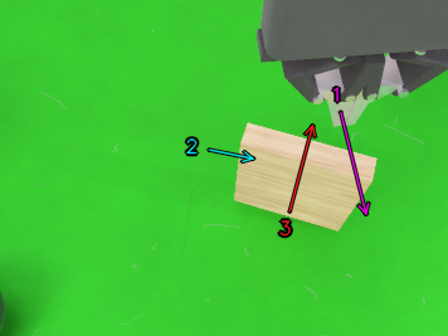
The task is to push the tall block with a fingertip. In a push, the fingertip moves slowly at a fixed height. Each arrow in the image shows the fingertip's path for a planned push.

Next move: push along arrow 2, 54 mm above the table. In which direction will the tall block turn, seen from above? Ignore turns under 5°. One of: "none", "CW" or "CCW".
none
